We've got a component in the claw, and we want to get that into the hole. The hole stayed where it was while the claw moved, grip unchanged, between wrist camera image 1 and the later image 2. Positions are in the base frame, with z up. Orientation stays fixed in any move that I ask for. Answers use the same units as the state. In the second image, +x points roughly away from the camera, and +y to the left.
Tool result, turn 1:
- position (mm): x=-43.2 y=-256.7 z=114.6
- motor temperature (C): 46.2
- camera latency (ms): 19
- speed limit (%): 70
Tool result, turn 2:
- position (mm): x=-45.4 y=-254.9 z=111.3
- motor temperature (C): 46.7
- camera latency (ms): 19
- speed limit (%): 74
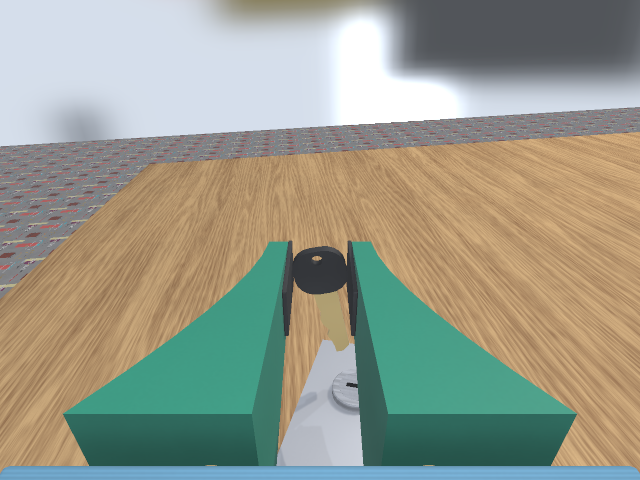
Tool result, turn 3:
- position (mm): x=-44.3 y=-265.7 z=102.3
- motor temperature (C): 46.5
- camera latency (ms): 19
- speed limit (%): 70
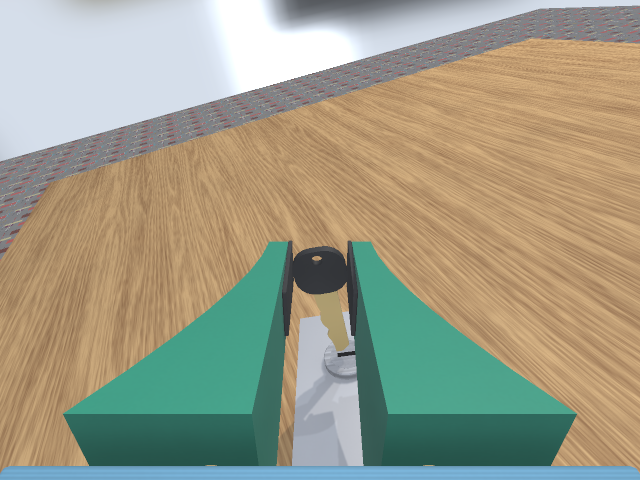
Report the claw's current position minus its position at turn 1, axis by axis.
x=-1.1 y=-9.0 z=-12.3
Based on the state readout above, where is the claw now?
x=-44.3 y=-265.7 z=102.3
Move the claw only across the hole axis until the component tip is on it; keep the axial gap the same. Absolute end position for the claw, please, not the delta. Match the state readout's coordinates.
x=-44.5 y=-268.6 z=102.3
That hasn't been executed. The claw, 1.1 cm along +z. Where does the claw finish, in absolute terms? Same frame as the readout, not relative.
x=-44.3 y=-265.7 z=113.3
